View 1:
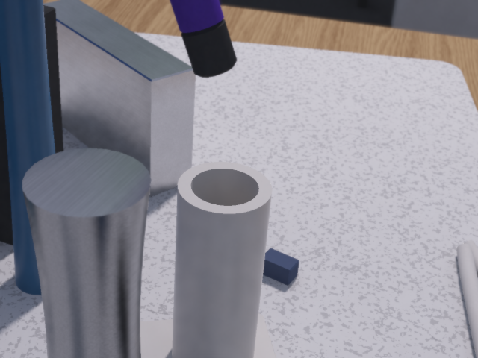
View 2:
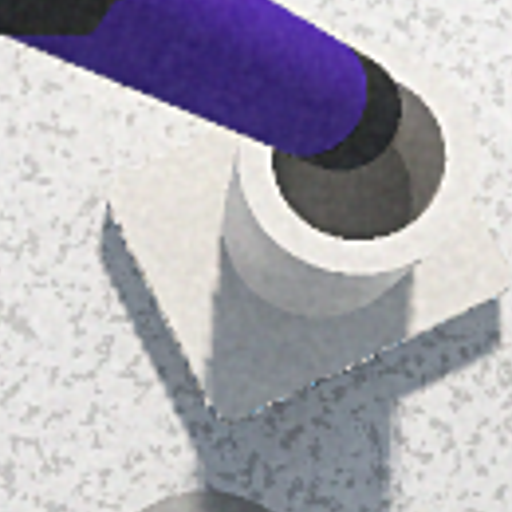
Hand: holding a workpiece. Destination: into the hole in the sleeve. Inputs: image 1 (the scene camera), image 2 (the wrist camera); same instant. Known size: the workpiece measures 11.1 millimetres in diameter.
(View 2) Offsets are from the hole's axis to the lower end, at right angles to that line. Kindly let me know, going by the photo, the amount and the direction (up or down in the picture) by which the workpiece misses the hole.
Down, 0.8 mm
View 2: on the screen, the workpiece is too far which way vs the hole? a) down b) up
a
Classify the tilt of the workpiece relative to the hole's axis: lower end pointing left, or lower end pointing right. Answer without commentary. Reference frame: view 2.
Right
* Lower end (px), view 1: [216, 69]
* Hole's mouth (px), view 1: [224, 186]
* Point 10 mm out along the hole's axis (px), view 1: [227, 154]
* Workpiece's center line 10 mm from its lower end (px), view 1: [204, 31]
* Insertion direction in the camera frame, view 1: [-0.07, 0.84, 0.53]
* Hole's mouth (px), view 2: [358, 156]
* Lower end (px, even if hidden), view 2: [345, 113]
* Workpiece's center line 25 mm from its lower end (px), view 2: [256, 68]
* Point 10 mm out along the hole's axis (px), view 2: [366, 142]
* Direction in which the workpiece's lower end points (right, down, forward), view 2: [0.50, 0.12, 0.86]
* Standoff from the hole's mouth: 33.8 mm
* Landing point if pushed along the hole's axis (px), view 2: [320, 164]
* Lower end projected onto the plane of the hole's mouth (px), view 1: [209, 185]
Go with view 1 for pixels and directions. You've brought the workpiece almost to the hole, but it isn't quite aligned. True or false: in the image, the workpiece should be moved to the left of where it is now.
False
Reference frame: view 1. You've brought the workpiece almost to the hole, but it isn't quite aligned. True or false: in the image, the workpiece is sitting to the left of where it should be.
True
